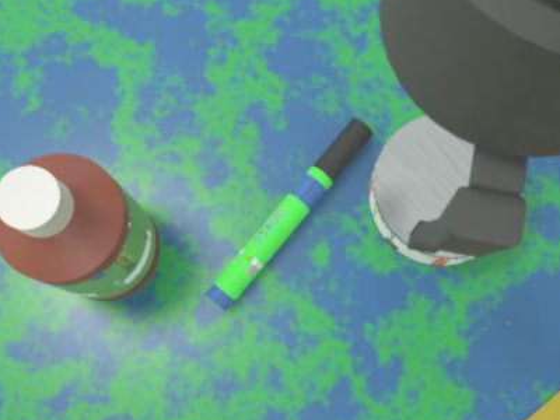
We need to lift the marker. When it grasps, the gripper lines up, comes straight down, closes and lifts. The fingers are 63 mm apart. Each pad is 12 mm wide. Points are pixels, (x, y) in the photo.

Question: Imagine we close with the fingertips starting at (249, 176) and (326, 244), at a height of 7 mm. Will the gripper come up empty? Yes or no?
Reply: No
